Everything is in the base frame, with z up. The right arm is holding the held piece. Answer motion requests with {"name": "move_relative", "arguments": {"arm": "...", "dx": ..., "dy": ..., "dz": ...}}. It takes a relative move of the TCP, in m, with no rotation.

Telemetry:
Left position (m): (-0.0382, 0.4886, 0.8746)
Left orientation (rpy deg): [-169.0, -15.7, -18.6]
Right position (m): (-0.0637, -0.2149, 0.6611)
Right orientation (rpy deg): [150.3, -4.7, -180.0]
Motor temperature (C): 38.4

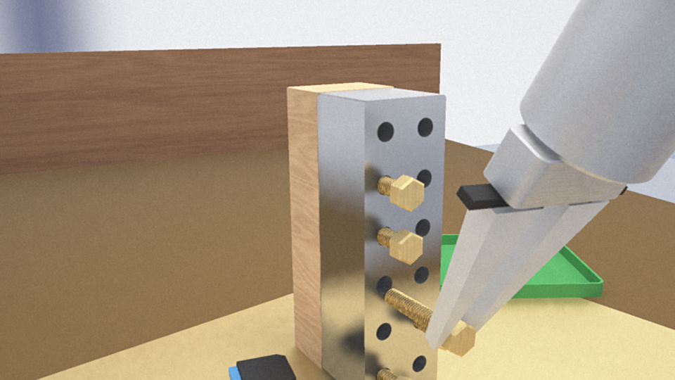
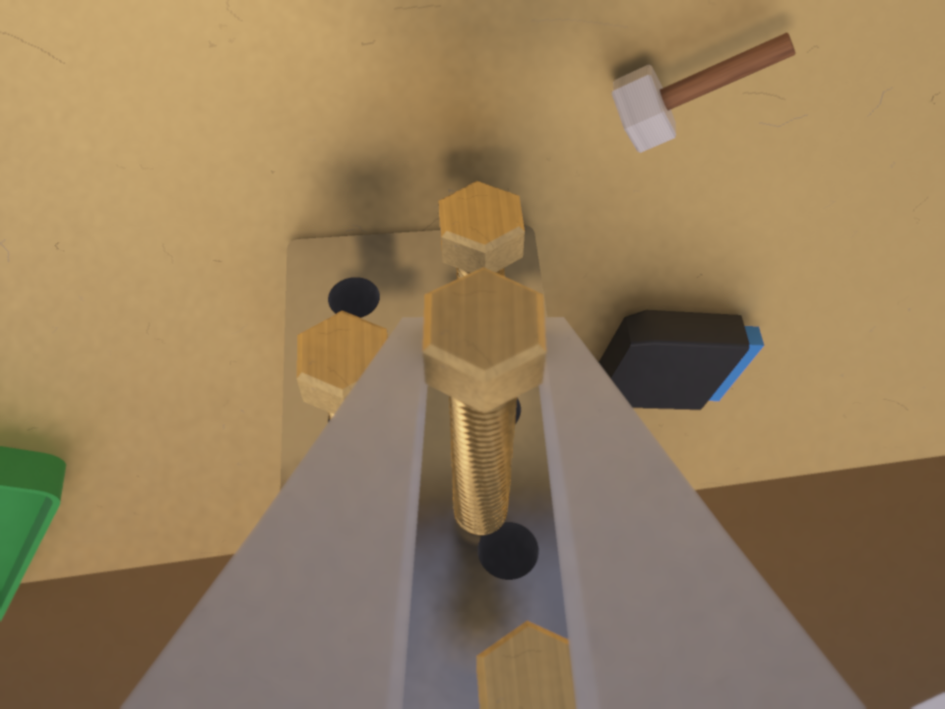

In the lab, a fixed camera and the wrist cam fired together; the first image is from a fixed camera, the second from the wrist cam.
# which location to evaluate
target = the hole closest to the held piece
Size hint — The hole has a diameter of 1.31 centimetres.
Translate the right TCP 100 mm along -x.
{"name": "move_relative", "arguments": {"arm": "right", "dx": -0.1000, "dy": 0.0000, "dz": 0.0000}}
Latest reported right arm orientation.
[150.3, -4.7, -180.0]
